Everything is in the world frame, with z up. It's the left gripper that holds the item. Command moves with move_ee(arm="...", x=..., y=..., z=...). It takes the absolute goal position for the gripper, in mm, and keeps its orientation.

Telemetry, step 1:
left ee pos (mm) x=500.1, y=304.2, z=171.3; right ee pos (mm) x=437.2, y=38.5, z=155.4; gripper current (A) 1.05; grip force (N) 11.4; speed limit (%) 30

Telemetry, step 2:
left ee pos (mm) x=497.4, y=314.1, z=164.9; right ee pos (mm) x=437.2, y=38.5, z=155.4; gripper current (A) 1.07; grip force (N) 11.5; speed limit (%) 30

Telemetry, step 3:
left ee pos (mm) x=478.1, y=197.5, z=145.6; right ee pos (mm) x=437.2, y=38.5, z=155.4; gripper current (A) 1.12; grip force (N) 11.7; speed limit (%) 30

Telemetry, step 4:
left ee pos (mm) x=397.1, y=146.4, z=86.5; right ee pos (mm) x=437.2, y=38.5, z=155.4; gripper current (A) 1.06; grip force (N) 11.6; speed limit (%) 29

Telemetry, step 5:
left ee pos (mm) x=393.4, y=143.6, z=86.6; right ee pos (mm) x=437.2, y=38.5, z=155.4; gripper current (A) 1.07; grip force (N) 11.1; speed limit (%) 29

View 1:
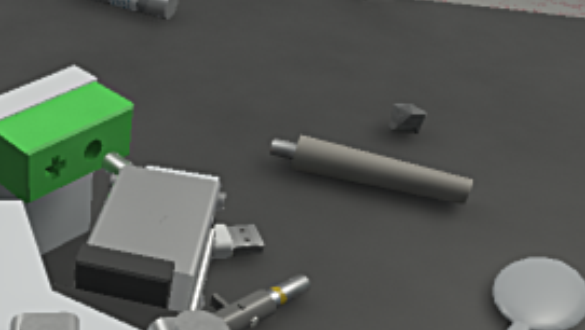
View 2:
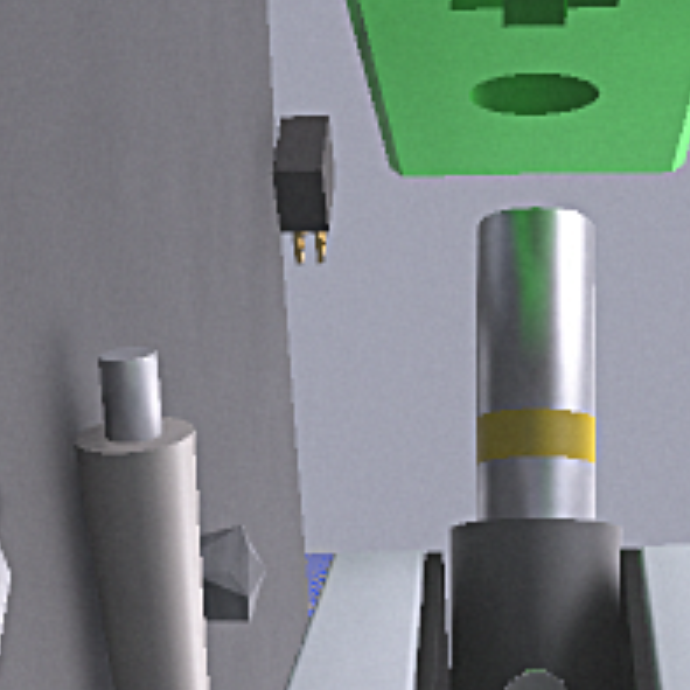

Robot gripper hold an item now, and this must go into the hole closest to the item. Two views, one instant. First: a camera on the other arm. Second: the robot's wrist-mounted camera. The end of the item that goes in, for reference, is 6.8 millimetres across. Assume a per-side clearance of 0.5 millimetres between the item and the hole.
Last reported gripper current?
1.07 A
